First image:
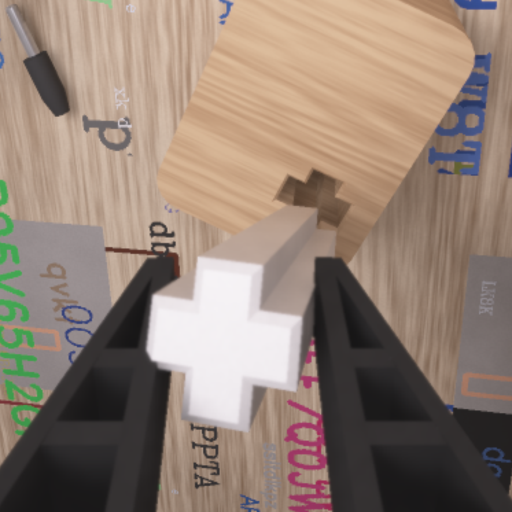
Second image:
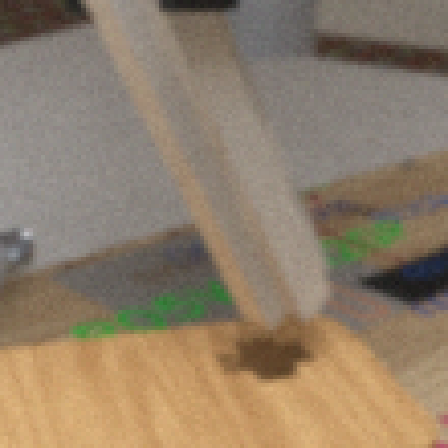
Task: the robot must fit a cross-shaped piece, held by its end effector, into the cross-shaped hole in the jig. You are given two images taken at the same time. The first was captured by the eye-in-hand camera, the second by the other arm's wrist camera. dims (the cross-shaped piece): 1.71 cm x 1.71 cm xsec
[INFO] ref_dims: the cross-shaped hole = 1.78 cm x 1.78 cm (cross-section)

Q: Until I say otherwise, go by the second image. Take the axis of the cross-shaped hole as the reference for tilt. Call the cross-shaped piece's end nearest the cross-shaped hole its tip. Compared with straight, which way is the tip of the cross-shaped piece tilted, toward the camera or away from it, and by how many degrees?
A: Away from the camera, 24°

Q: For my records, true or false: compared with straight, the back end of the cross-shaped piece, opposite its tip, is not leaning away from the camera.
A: True

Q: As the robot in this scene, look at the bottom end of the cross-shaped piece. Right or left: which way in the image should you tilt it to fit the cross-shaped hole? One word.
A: left

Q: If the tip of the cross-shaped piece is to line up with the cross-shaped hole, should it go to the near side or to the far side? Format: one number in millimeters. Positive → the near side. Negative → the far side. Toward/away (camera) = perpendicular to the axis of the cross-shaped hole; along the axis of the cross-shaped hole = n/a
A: 0.1

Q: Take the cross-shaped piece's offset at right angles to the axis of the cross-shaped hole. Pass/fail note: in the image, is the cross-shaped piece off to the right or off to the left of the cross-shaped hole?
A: Off to the right

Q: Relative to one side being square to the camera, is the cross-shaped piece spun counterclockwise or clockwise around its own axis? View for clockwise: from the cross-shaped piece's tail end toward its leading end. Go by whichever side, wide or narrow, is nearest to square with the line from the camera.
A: counterclockwise

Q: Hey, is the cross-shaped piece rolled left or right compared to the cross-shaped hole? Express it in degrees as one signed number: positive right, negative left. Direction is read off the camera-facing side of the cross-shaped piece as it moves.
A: 23

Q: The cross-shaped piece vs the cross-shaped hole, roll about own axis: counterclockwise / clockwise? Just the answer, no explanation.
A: counterclockwise
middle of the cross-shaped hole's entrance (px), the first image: (313, 203)
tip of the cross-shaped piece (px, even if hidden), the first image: (299, 242)
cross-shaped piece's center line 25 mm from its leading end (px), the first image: (288, 257)
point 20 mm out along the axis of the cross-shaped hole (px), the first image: (308, 254)
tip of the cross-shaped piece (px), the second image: (288, 295)
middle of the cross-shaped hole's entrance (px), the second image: (266, 354)
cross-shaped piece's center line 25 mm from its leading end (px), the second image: (246, 202)
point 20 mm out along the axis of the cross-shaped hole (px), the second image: (270, 257)
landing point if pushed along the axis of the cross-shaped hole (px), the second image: (286, 355)
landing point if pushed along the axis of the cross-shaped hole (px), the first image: (303, 211)
